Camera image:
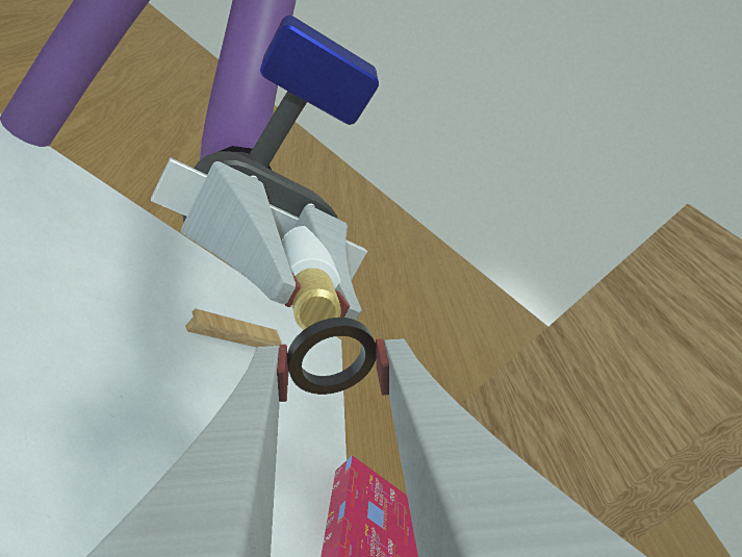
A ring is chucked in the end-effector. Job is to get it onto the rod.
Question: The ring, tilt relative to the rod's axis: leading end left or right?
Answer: Left

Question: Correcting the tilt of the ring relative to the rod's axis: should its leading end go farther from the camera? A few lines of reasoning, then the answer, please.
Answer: If it were straight, the ring would be seen about 24° from end-on
It's seen about 45° from end-on
Its tail end leans 45 - 24 = 21° farther from the camera, so its leading end points closer to the camera
So: Yes

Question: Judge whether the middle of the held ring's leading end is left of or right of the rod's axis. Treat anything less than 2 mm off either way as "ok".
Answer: ok

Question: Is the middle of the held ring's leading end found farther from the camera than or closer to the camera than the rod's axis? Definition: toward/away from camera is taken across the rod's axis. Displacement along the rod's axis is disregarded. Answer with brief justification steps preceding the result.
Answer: Leading end at [330, 351], rod at [317, 313]
Gap along the axis ≈ 46.0 mm
Pushed straight on, it lands at [318, 300]
Its miss has a component of 12.9 px closer to the camera
Scale that way ≈ 2.64 px/mm
Offset = 12.9 / 2.64 = 4.9 mm
So: Closer

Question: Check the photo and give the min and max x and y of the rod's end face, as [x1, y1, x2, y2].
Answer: [299, 296, 335, 330]

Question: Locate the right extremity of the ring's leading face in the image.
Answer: [372, 338]

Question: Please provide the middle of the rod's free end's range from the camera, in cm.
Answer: 21.3 cm

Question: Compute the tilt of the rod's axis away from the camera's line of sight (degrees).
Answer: 20

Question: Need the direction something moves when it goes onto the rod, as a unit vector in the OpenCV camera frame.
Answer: [-0.17, -0.28, 0.95]

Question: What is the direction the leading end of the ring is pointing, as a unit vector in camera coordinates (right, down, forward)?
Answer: [-0.32, -0.56, 0.77]
